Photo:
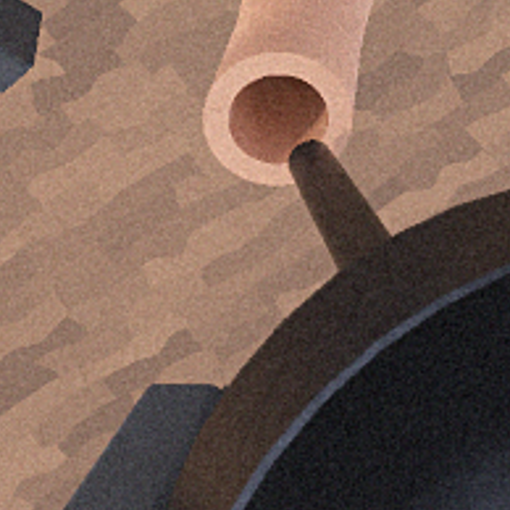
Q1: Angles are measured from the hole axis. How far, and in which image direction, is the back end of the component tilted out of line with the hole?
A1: 17.5° to the right
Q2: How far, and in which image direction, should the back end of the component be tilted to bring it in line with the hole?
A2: 17.5° to the left
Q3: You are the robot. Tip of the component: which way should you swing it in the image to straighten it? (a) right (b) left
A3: a
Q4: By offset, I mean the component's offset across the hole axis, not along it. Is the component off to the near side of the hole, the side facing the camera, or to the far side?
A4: far
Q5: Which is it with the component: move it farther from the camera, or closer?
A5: Move it closer to the camera, 3.3 mm.
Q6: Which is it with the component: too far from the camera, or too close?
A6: Too far from the camera, 3.3 mm.
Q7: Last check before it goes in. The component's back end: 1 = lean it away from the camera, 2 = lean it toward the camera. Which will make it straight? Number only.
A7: 1
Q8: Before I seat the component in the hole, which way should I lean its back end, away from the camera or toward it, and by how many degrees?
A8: Away from the camera, by 4.9 degrees.
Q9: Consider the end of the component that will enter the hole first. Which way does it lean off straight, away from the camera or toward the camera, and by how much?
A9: Away from the camera, 4.9°
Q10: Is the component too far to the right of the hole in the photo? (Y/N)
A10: Y
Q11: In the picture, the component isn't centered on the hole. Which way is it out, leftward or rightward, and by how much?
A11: Rightward, 5.3 mm
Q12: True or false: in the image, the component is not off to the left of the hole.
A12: True
